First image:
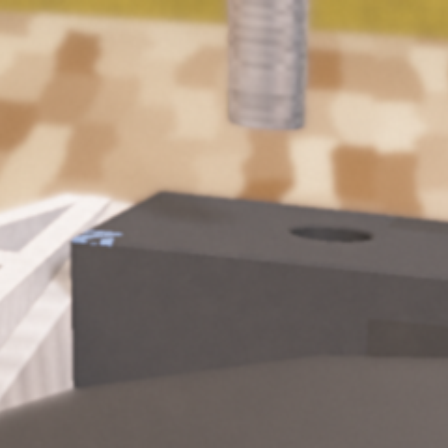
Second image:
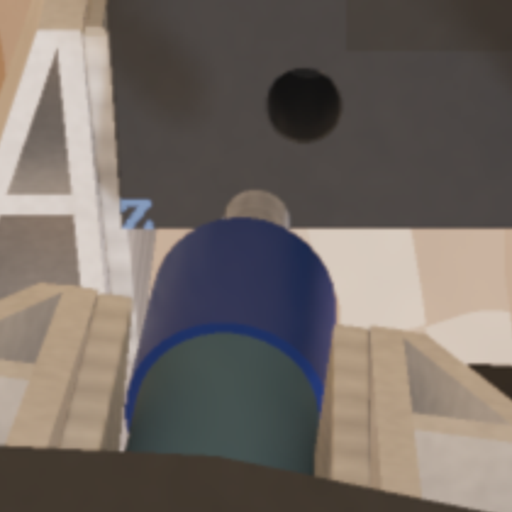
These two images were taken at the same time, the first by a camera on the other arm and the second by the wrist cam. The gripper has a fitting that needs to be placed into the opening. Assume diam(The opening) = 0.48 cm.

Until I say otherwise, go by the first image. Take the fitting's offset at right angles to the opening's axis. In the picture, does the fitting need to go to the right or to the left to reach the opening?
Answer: It needs to go to the right.

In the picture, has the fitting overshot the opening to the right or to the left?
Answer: It has overshot to the left.

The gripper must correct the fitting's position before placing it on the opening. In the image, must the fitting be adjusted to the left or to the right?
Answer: To the right

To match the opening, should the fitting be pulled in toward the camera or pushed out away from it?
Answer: Pushed out

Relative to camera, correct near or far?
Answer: Far

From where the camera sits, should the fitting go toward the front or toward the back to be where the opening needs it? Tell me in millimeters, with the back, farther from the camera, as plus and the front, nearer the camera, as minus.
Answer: +4.7 mm
